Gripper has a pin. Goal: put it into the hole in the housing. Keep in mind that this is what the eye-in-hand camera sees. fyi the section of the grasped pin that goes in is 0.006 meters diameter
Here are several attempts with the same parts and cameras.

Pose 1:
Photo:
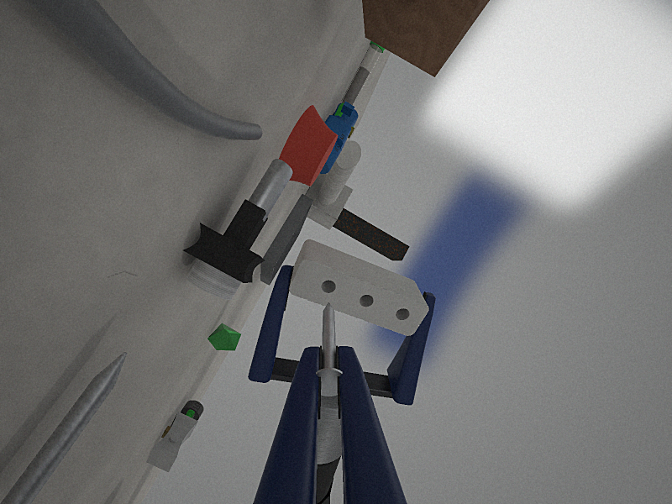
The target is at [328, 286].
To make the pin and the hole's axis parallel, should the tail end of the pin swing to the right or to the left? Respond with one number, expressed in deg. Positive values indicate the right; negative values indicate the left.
0.0
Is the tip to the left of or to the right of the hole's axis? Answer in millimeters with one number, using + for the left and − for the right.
0.0

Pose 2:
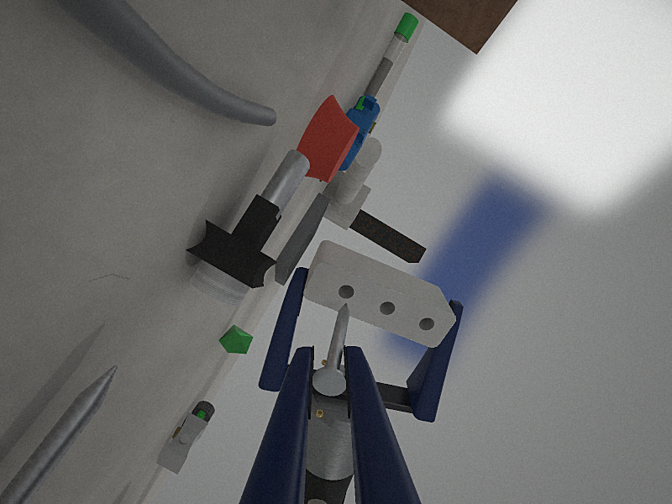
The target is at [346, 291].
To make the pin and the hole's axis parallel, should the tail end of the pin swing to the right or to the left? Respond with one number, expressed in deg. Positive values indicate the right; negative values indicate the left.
6.7
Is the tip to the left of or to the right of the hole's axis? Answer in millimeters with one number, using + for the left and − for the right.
0.1

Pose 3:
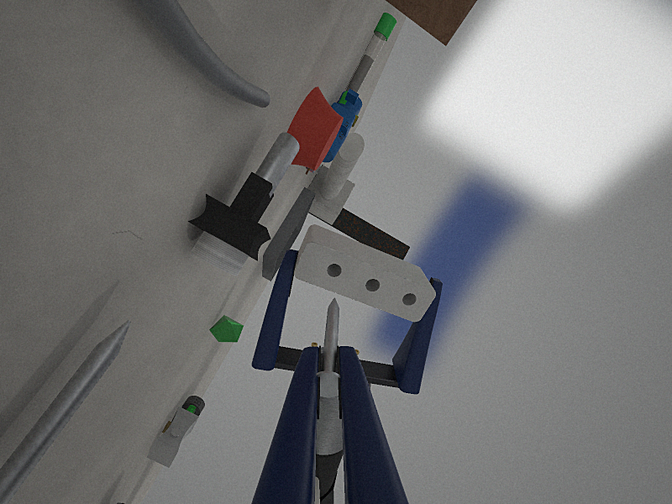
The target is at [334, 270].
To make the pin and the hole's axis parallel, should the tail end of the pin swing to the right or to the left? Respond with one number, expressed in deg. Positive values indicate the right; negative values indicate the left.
4.1
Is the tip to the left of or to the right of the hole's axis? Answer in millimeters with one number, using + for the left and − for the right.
0.5

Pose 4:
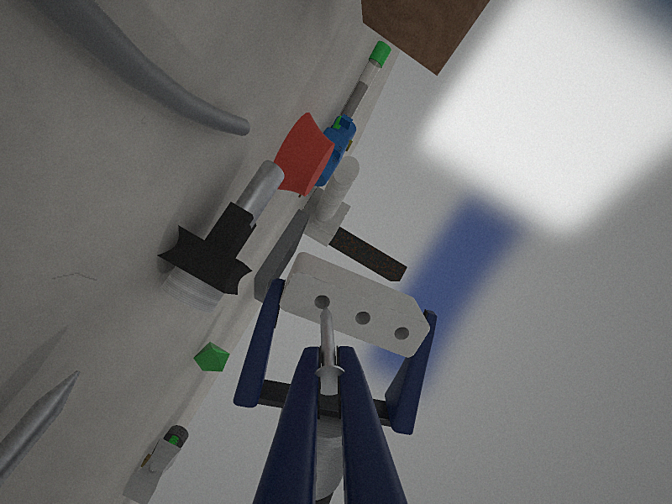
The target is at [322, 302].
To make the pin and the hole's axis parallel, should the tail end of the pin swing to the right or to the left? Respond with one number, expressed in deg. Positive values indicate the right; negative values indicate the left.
-2.1
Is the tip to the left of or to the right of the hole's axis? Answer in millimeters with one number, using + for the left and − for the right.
-1.9

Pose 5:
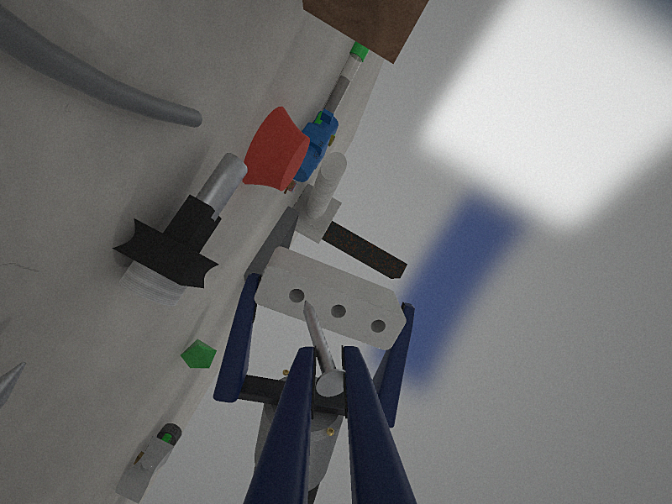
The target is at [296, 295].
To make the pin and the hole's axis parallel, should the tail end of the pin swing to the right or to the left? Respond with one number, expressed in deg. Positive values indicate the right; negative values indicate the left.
-15.3
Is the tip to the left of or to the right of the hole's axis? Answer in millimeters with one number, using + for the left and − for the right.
-5.2

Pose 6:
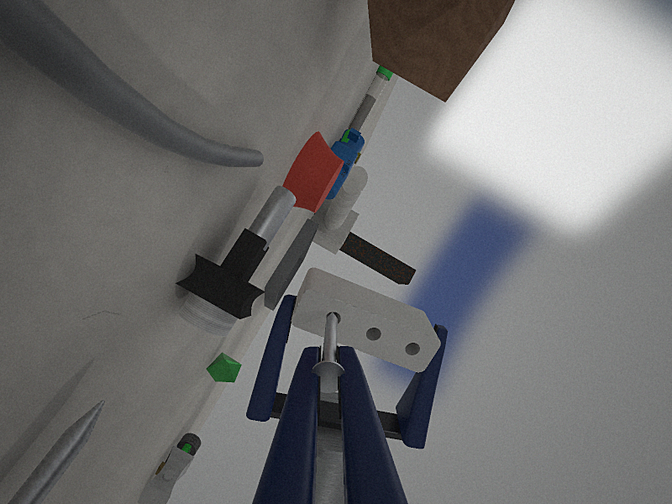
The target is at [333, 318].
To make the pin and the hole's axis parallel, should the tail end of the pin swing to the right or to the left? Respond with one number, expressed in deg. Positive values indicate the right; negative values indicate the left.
1.4
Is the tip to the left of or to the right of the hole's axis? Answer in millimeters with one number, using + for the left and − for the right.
0.4

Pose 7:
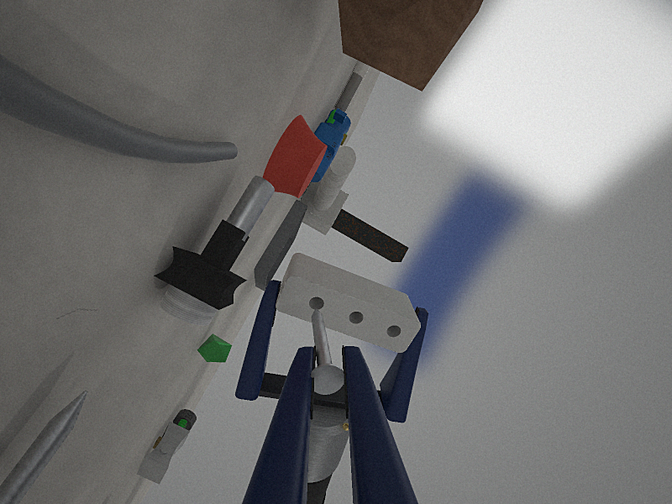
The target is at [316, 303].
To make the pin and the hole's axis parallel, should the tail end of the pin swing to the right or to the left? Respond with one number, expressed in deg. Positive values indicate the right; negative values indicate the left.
-6.0
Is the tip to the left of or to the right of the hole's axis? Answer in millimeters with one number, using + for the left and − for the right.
0.2

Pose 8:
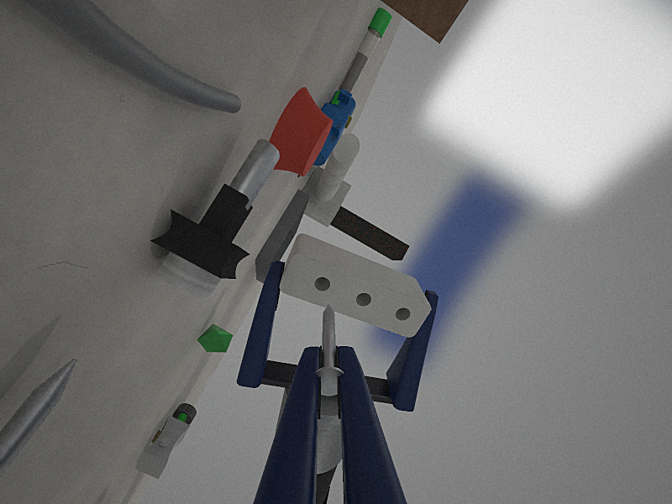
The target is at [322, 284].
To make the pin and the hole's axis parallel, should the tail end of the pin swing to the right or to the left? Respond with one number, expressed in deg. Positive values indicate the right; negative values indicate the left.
0.0
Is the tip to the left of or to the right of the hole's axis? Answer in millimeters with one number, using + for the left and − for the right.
-3.5
